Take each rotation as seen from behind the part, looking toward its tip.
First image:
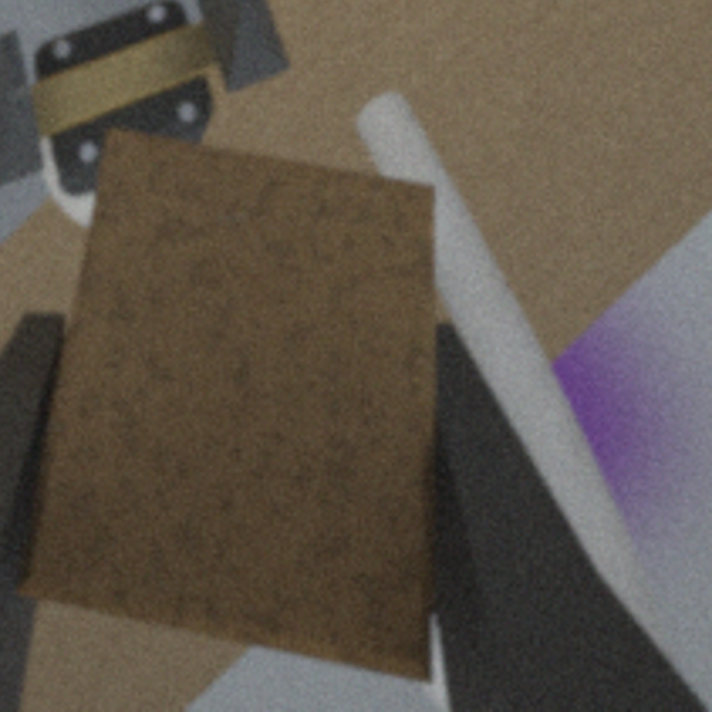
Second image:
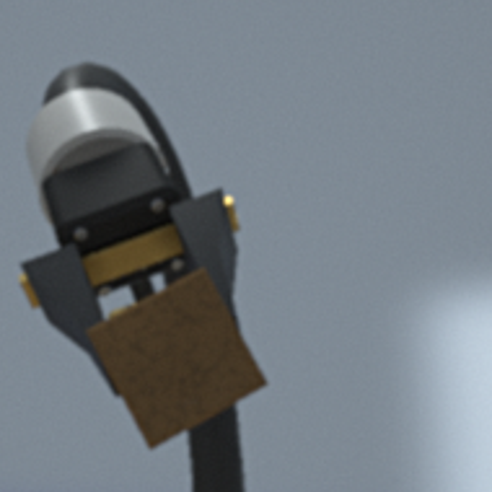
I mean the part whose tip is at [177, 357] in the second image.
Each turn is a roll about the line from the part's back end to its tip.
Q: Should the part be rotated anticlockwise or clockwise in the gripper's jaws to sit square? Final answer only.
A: anticlockwise
